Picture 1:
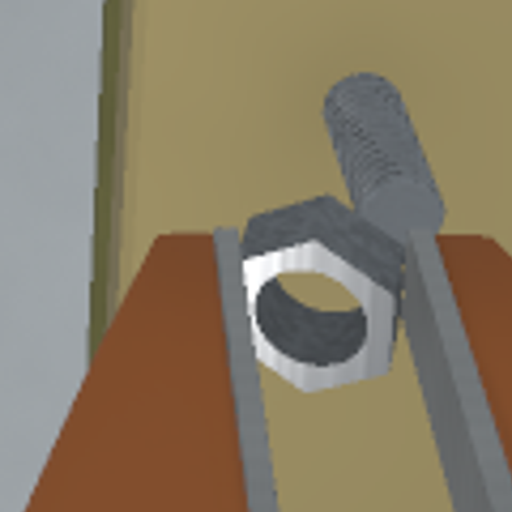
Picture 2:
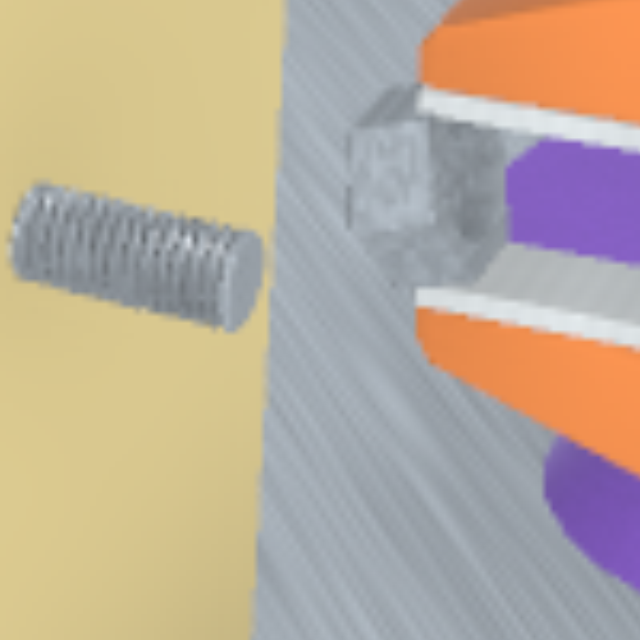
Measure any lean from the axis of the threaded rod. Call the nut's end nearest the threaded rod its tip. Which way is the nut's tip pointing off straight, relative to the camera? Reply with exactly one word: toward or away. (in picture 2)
away
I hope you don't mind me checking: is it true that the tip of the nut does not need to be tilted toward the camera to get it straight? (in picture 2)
No
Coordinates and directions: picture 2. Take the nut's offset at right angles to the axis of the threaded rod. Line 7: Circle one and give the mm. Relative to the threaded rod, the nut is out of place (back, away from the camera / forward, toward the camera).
Forward, toward the camera, 1.7 mm
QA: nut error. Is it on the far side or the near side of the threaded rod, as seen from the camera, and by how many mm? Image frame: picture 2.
Near side, 1.7 mm
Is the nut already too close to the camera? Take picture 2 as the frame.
Yes
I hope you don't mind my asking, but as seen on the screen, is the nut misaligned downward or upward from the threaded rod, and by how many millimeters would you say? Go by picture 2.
Upward, 6.7 mm
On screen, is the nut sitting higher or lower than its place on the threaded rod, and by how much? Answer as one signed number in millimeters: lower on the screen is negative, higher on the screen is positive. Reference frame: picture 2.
+6.7 mm
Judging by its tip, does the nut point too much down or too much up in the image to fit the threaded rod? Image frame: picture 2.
down
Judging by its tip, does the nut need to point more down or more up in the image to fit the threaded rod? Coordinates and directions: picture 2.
up
